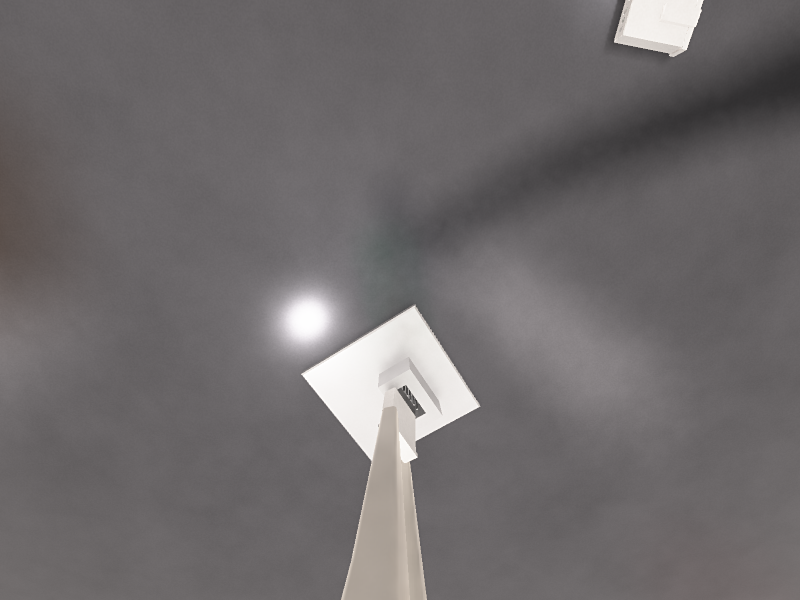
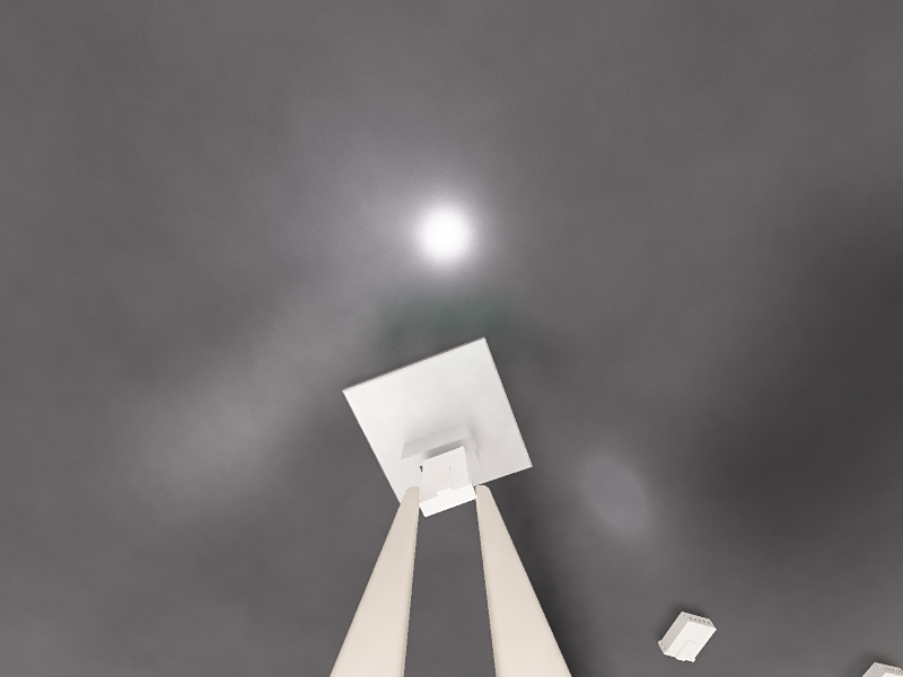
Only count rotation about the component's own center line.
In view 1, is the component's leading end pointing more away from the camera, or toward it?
away

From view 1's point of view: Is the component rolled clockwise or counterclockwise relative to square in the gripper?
counterclockwise
